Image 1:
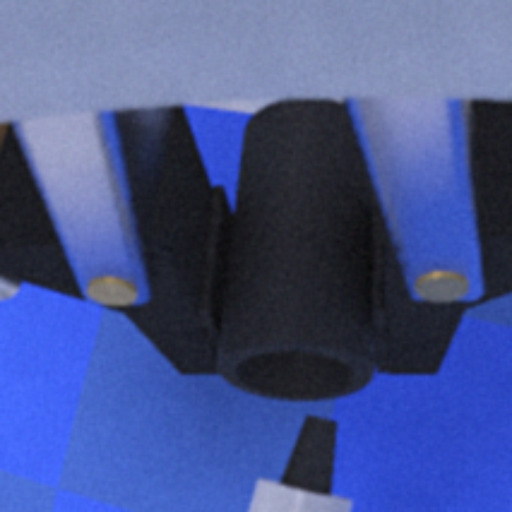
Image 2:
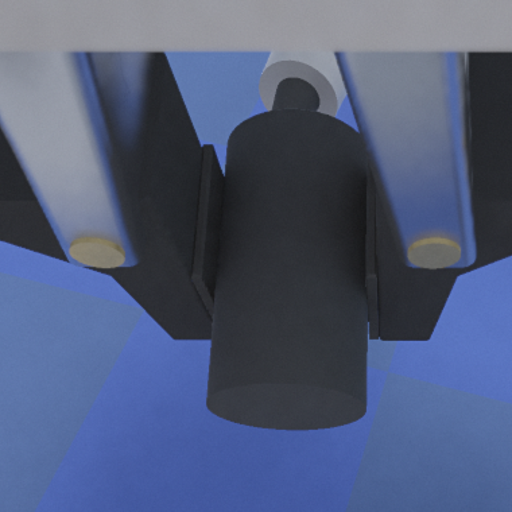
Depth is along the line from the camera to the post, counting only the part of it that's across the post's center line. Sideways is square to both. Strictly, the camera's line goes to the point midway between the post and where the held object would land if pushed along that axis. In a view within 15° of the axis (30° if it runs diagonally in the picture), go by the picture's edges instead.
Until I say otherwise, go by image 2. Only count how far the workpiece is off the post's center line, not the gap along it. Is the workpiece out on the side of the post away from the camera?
No
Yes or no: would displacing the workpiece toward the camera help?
No
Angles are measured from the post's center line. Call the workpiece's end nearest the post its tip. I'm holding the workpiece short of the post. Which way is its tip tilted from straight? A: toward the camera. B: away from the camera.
A
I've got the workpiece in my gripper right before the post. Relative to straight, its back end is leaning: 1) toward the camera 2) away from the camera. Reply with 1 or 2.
2
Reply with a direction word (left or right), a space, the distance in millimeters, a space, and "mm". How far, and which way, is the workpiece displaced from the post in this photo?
right 3 mm
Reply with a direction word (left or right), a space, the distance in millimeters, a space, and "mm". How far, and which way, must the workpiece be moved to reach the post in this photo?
left 3 mm
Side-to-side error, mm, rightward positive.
3 mm
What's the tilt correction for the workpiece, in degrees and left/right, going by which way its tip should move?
17.7° right
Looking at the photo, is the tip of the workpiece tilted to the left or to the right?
To the left.
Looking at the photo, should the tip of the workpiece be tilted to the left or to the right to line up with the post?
To the right.
